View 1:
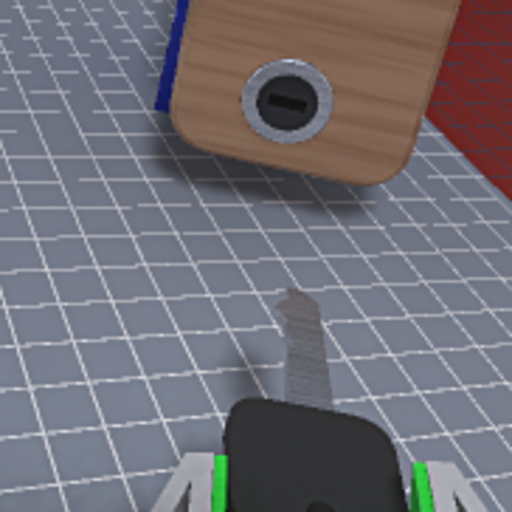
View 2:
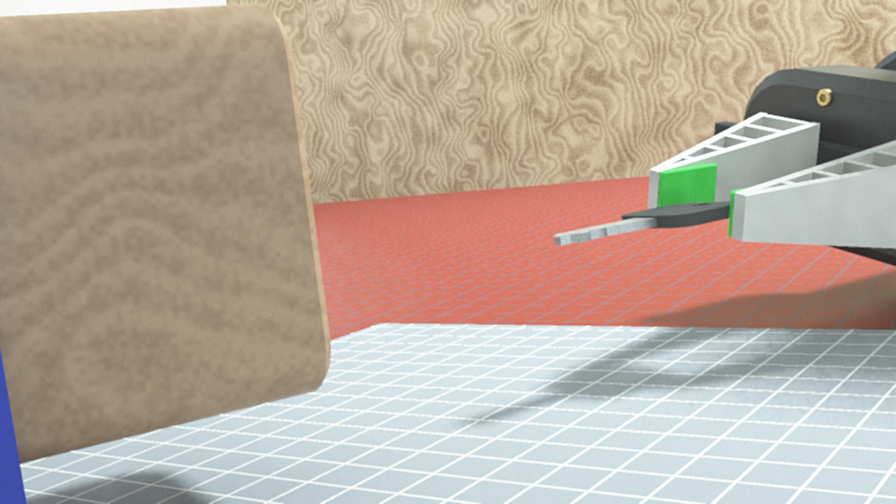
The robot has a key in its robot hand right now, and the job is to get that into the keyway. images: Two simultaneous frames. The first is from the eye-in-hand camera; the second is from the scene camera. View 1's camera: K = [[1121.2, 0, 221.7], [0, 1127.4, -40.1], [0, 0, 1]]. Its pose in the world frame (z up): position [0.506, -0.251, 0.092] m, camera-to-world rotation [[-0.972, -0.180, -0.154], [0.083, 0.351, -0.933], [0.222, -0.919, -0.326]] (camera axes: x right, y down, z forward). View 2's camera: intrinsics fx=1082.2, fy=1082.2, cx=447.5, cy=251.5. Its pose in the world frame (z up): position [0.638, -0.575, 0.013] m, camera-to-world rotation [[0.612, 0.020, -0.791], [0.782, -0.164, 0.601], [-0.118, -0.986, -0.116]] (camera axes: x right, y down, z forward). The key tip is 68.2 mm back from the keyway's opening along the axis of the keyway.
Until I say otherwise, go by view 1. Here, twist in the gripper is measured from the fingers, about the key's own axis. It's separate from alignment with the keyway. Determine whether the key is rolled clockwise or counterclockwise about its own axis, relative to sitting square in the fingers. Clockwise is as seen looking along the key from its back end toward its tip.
clockwise

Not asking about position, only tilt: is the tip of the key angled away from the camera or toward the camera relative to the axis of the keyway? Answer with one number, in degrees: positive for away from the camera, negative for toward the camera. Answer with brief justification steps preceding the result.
If it were straight, the key would be seen about 35° from end-on
It's seen about 36° from end-on
Its back end leans 36 - 35 = 1° away from the camera, so its tip points toward the camera
Answer: -1

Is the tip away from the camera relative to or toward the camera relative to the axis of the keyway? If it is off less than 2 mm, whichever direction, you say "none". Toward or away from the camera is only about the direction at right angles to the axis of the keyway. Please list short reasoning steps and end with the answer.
View 1: tip at (292, 293), keyway at (287, 103)
View 2: tip at (557, 240), keyway at (281, 287)
Let g be the gap along the axis, d the offset away from view 1's camera, and s the offset to the right in view 1
s ≈ -0.4 mm
In view 1 it looks 31.3 mm out along the axis: 0.44 g + 0.9 d = 31.3
In view 2 it looks 63.6 mm out along the axis: 0.93 g - 0.14 d - 0.33 s = 63.6
Solving: g = 68.4 mm, d = 1.3 mm
Answer: none

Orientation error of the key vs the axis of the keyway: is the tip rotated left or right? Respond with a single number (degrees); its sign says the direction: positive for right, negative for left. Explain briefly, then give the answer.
Tip at (292, 293)
30 mm back along its center line: (307, 423)
If it were straight, that would be at (296, 422)
The difference has a component of 10.6 px right
At about 7.09 px/mm, that's 10.6 / 7.09 = 1.5 mm
Its back end leans asin(1.5 / 30) = 3° that way, so its tip points left
Answer: -3

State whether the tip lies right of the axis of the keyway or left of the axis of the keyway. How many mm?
left, 0.4 mm
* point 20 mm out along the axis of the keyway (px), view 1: (289, 146)
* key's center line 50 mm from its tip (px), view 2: (708, 209)
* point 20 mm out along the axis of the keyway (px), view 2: (370, 270)
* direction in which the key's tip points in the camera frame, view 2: [-0.82, 0.17, -0.54]
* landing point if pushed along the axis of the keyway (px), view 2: (282, 294)
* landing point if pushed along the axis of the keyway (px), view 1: (286, 108)
